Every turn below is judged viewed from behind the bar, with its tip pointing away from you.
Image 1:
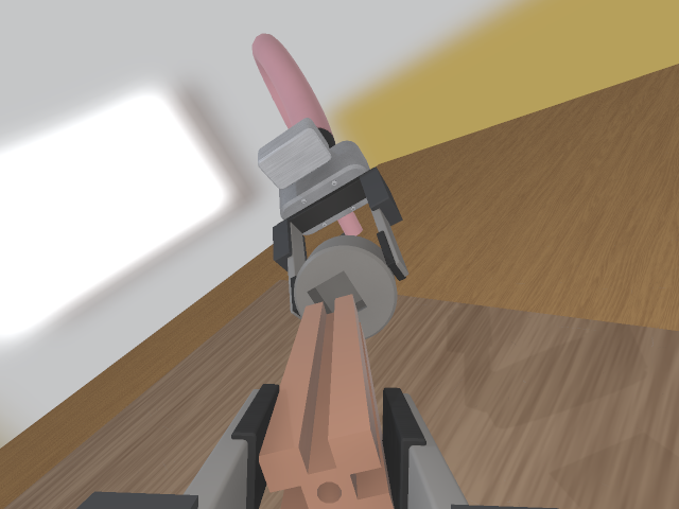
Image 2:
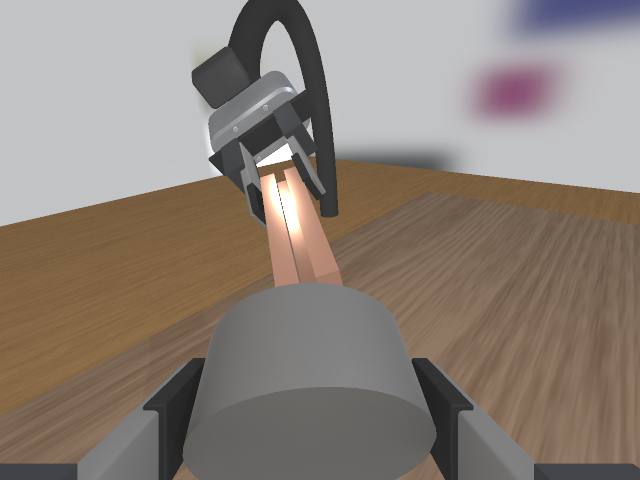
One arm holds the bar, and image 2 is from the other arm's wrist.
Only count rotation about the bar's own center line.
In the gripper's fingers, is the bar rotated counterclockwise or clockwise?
counterclockwise
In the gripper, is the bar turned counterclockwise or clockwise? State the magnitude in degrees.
counterclockwise, 17°
